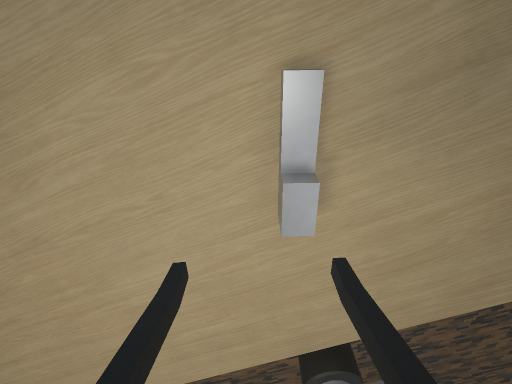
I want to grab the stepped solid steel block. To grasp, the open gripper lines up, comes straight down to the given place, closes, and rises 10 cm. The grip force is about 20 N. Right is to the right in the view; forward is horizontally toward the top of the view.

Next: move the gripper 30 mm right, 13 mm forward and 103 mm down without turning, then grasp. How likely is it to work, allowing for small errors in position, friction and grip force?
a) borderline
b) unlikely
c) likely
c

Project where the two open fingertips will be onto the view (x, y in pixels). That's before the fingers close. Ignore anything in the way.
(246, 173) and (336, 170)

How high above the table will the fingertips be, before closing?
18 mm

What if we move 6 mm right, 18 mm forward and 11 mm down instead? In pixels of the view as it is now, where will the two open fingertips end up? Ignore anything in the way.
(198, 230) and (341, 226)

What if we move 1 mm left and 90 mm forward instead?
(157, 92) and (360, 86)

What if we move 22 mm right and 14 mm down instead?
(229, 252) and (362, 248)

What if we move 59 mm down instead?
(205, 212) and (310, 209)
